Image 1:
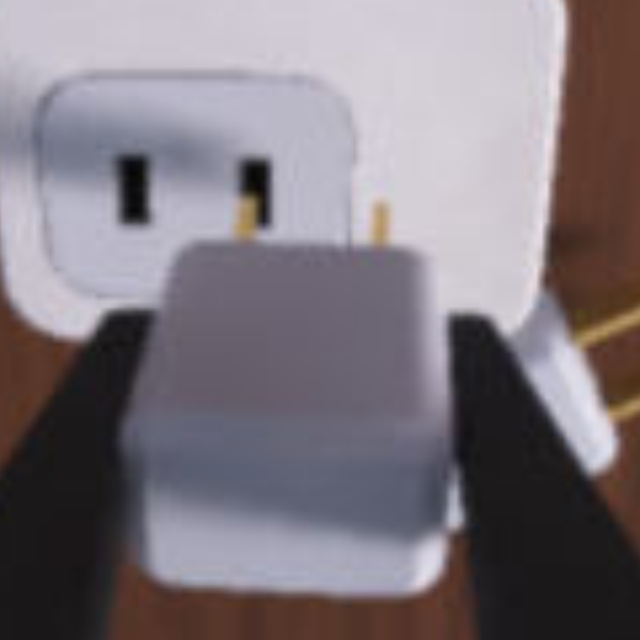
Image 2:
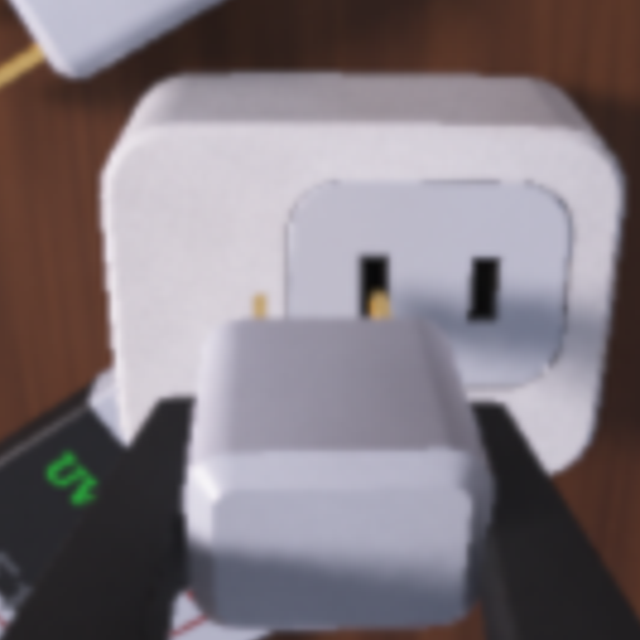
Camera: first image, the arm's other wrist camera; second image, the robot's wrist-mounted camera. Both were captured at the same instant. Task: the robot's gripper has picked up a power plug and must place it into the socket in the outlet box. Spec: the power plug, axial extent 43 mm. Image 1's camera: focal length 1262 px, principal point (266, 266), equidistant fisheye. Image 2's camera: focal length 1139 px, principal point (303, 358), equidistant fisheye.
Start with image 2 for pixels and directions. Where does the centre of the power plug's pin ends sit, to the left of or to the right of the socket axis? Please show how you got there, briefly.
Tip at (319, 319), socket at (429, 289)
Gap along the axis ≈ 7.8 mm
Pushed straight in, it lands at (319, 289)
Its miss has a component of 109.1 px to the left
Scale that way ≈ 8.78 px/mm
Offset = 109.1 / 8.78 = 12.4 mm
Final answer: Left
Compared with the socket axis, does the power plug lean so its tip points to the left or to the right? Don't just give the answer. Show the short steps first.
Tip at (319, 319)
30 mm back along its center line: (332, 468)
If it were straight, that would be at (320, 475)
The difference has a component of 13.3 px to the right
At about 11.83 px/mm, that's 13.3 / 11.83 = 1.1 mm
Its back end leans asin(1.1 / 30) = 2° that way, so its tip points to the left
Final answer: Left
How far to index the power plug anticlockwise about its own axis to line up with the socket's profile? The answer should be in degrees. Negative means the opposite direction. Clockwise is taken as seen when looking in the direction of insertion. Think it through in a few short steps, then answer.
Across its tip, its midline runs from (253, 320) to (385, 319)
Matched to the socket, that would run from (253, 320) to (385, 319)
So it's rolled about 0°
Final answer: 0
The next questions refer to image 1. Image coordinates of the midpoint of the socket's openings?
(194, 191)
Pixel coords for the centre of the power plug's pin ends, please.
(314, 227)
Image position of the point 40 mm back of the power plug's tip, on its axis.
(286, 499)
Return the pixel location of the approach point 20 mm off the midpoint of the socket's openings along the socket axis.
(172, 289)
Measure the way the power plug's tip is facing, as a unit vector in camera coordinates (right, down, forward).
[0.08, -0.51, 0.86]
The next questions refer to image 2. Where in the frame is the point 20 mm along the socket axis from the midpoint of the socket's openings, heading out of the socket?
(447, 373)
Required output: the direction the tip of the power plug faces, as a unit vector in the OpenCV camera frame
[-0.02, -0.45, 0.90]
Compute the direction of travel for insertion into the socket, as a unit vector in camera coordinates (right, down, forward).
[0.01, -0.47, 0.88]
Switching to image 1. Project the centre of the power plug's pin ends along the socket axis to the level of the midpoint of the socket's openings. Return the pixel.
(315, 192)
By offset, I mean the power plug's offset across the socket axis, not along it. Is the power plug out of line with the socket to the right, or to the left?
right
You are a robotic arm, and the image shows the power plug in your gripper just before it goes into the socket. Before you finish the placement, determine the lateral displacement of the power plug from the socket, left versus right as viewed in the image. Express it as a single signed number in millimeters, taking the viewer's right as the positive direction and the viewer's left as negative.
+12.4 mm
